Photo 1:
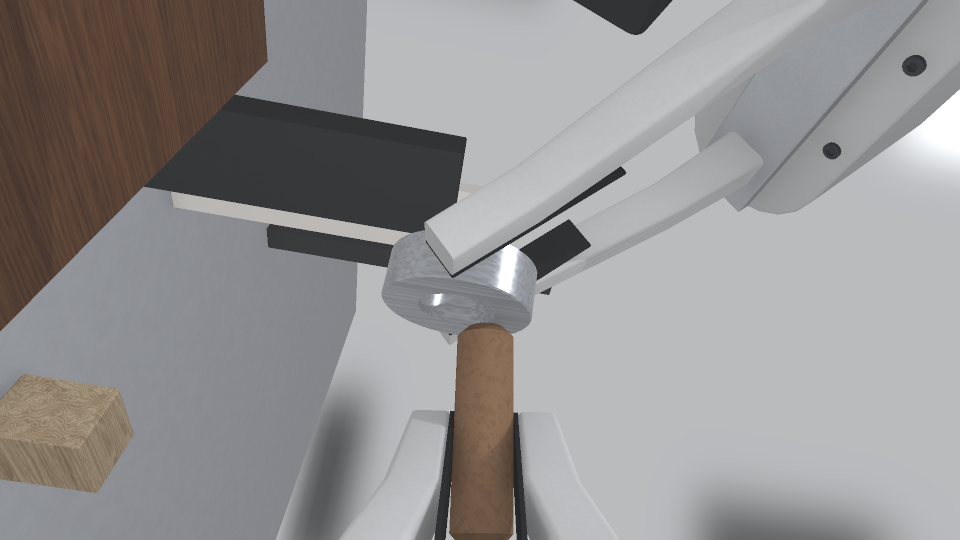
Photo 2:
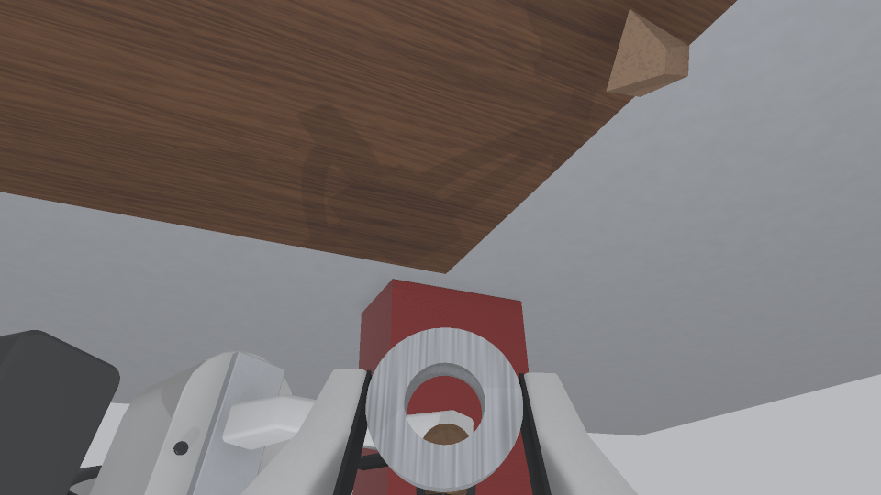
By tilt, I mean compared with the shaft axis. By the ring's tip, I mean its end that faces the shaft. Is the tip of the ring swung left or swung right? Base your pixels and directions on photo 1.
It's swung left.
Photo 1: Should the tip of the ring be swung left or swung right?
It should be swung right.
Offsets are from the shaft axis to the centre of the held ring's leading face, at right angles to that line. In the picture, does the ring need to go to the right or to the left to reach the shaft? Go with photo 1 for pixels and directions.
It needs to go to the right.
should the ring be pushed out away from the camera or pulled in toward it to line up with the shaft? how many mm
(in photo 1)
pushed out away from the camera, 0.8 mm
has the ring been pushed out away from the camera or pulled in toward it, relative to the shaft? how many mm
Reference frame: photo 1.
pulled in toward the camera, 0.8 mm
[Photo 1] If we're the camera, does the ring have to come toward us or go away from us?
away from us
